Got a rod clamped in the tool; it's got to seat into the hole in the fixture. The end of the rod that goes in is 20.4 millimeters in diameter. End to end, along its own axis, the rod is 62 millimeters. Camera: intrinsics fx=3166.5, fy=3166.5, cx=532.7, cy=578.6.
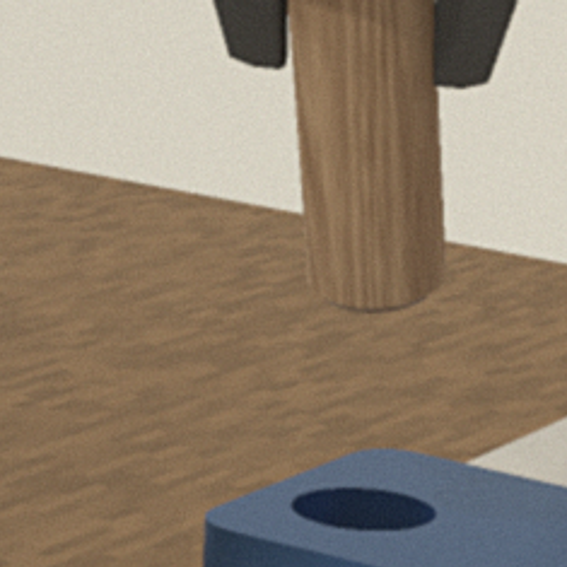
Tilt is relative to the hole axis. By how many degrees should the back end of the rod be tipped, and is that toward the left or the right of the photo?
6.4°, toward the right.
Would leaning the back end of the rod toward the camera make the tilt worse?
Yes
